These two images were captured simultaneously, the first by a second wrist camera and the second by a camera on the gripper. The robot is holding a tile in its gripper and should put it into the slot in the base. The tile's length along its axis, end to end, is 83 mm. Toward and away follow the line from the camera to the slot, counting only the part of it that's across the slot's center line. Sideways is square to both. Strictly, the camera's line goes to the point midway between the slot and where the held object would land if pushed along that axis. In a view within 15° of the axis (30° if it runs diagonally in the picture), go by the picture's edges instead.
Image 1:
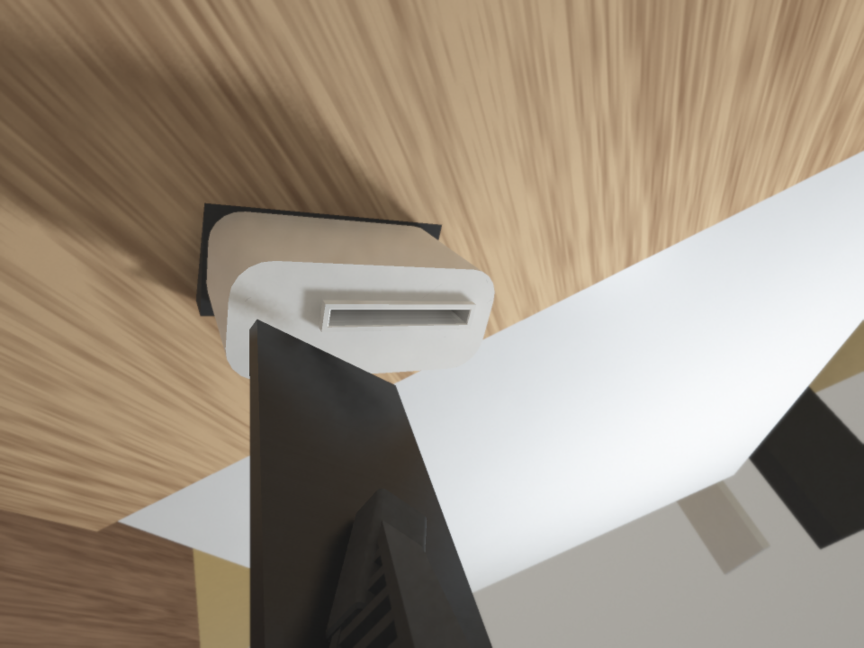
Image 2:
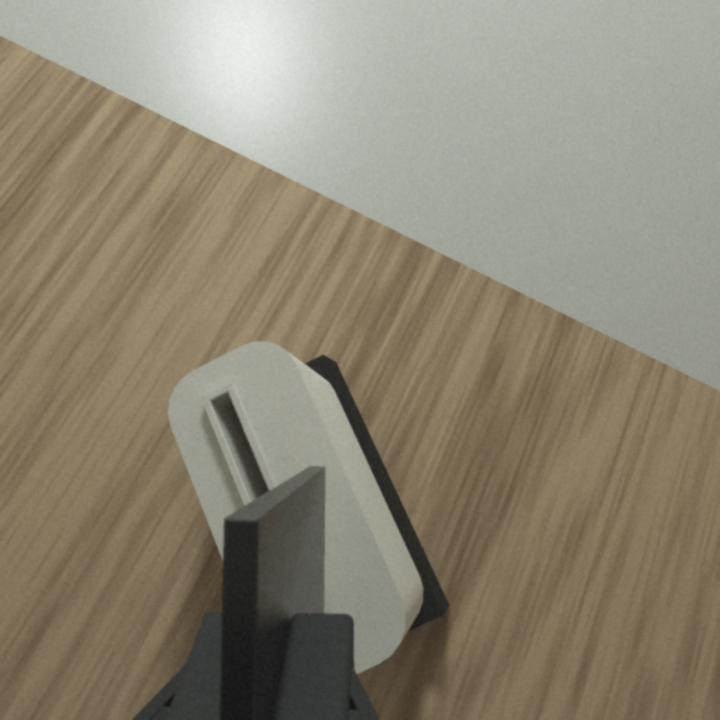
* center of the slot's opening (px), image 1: (404, 317)
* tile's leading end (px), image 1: (328, 359)
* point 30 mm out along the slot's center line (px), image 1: (453, 371)
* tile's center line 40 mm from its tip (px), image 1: (353, 474)
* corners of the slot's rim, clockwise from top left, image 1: (331, 310), (470, 309), (466, 324), (328, 326)
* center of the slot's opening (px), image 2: (253, 481)
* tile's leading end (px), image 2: (316, 568)
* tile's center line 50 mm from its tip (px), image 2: (284, 642)
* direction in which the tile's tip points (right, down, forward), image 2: [0.03, 0.09, 1.00]
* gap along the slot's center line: 8.1 mm
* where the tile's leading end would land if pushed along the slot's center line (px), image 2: (325, 565)
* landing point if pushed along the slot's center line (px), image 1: (319, 344)
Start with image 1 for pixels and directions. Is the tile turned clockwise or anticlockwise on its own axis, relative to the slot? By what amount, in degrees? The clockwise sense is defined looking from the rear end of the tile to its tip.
clockwise, 26°
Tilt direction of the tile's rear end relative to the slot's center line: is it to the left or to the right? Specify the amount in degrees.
left, 10°
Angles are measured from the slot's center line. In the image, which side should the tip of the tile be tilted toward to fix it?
Left
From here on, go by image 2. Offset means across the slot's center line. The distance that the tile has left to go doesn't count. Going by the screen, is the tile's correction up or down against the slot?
The correction is up on the screen.
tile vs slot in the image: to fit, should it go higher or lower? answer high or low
high
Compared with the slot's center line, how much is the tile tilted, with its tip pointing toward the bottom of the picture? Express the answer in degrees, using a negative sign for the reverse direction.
-7
